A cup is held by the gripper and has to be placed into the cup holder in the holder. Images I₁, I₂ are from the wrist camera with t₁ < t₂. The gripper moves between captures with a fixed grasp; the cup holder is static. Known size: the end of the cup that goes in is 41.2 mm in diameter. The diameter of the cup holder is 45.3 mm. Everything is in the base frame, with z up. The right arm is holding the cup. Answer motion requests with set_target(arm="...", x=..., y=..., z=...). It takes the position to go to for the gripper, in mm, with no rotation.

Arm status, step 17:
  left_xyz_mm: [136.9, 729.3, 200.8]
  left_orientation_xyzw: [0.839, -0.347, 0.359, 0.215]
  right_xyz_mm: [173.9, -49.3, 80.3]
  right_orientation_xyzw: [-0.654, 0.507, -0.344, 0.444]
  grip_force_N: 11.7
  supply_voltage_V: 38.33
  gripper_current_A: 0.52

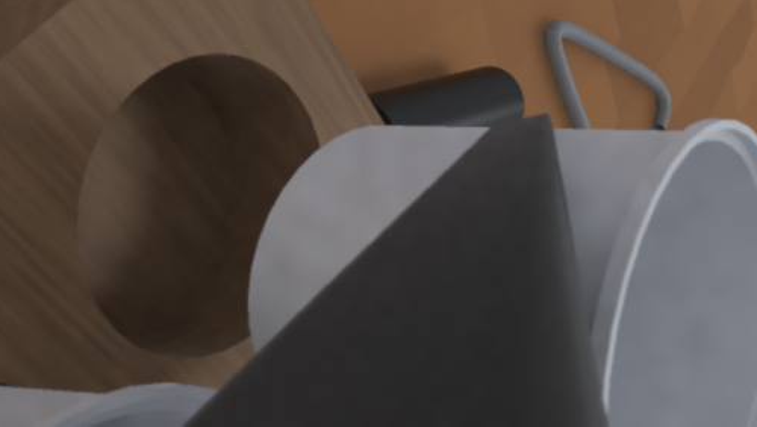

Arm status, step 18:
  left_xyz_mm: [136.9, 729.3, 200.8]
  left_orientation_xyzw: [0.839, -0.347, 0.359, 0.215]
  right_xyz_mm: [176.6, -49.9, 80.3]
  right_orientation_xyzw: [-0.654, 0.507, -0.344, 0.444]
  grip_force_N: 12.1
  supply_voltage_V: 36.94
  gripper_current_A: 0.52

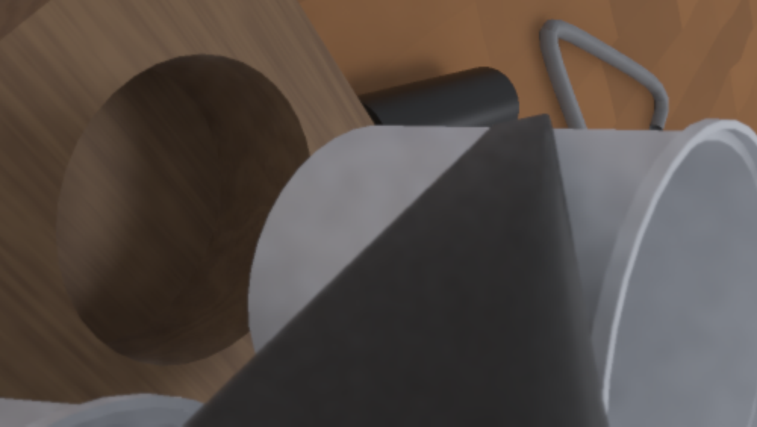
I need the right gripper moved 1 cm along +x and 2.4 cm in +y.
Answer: set_target(arm="right", x=186.6, y=-25.9, z=80.3)

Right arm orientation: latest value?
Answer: [-0.654, 0.507, -0.344, 0.444]
